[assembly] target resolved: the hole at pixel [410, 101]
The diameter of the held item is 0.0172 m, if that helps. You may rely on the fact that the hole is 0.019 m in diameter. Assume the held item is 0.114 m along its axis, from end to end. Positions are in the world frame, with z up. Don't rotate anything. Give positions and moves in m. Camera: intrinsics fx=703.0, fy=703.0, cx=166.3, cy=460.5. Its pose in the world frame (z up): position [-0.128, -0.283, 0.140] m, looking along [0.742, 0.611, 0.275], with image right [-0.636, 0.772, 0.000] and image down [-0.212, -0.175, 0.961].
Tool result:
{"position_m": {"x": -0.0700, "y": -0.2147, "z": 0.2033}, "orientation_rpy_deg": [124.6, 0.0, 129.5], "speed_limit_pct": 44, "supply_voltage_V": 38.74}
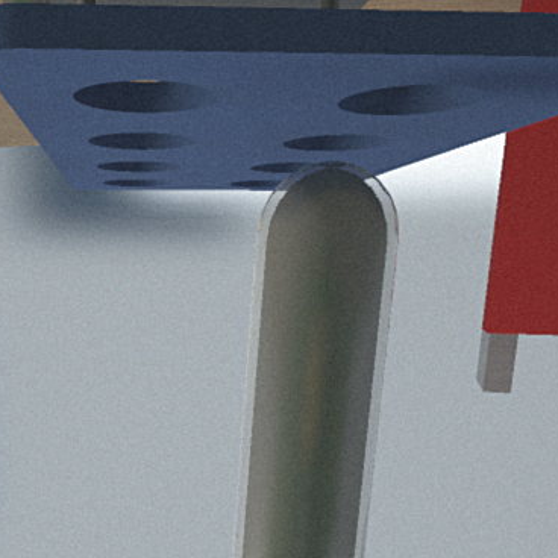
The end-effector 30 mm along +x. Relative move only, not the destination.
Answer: {"x": 0.0300, "y": 0.0000, "z": 0.0000}

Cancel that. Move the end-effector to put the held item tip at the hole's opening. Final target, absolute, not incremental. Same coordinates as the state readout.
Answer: {"x": -0.0694, "y": -0.1984, "z": 0.1942}
